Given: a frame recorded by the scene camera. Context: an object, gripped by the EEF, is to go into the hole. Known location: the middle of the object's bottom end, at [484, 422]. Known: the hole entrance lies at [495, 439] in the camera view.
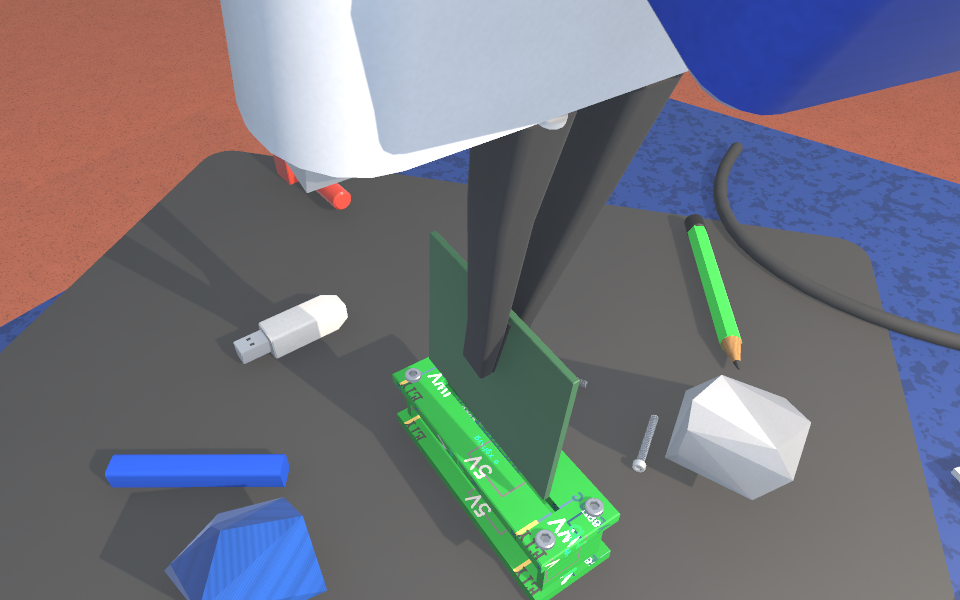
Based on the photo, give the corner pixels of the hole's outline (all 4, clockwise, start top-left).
[440, 380], [447, 376], [559, 508], [551, 513]
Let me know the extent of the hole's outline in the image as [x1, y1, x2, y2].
[440, 376, 559, 513]
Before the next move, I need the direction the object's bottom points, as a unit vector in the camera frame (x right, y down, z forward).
[-0.06, 0.69, 0.72]
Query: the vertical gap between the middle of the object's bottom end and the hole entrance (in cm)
1.1
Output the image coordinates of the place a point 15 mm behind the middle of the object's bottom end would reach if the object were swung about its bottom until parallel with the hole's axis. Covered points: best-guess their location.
[484, 391]
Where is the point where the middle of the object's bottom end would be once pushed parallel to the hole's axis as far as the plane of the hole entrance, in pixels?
[484, 443]
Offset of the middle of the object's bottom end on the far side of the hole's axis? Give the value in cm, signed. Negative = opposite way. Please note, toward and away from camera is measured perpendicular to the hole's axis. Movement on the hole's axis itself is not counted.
-0.2
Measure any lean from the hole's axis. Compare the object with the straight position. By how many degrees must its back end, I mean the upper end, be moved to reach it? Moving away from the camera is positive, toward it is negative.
+4°
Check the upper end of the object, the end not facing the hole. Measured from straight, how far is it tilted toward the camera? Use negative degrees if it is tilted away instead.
4°
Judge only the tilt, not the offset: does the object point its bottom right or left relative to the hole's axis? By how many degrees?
3 deg left
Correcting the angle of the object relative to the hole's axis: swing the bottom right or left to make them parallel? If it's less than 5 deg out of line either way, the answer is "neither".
neither
